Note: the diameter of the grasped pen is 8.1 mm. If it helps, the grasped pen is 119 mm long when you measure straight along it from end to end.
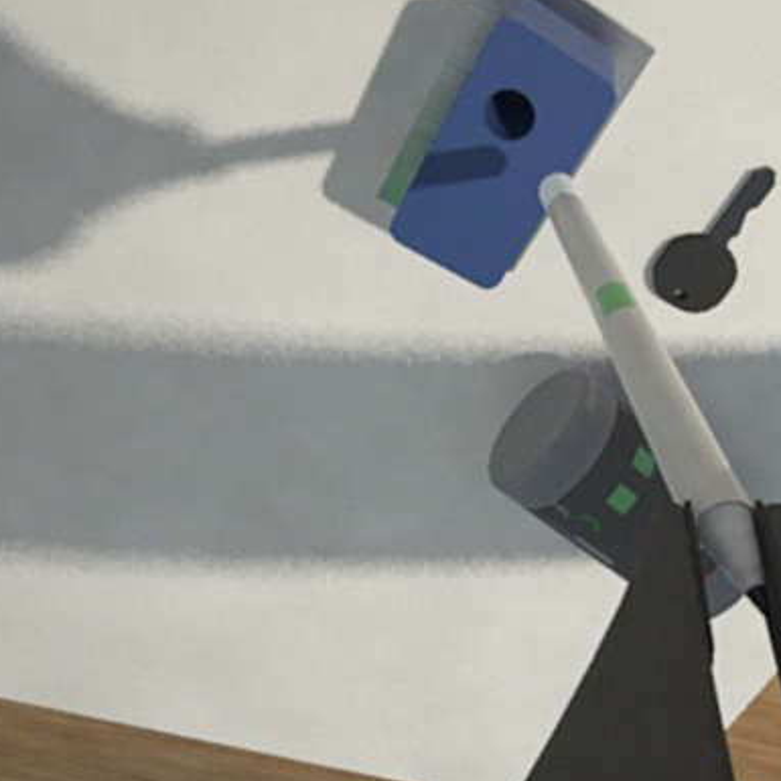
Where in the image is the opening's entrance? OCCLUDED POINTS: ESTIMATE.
[509, 115]
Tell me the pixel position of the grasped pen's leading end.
[556, 189]
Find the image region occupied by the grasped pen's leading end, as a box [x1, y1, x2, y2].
[543, 176, 570, 202]
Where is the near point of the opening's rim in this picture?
[514, 89]
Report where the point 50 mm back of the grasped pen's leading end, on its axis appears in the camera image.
[610, 299]
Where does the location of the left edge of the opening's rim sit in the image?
[483, 109]
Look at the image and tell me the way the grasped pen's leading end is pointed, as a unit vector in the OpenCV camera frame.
[-0.23, -0.58, 0.78]
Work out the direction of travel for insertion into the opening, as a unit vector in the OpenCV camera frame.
[0.00, -0.59, 0.81]
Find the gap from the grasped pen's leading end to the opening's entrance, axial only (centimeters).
2.22 cm
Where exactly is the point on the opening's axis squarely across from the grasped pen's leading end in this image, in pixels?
[499, 147]
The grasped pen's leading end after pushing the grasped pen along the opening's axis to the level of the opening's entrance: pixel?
[560, 154]
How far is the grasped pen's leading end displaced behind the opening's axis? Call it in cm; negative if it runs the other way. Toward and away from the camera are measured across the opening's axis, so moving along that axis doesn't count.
0.61
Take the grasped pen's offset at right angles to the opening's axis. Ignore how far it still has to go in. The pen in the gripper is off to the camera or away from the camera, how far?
Away from the camera, 6.1 mm.
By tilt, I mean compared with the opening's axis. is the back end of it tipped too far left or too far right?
right
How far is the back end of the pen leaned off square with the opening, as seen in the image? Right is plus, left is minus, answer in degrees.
13°
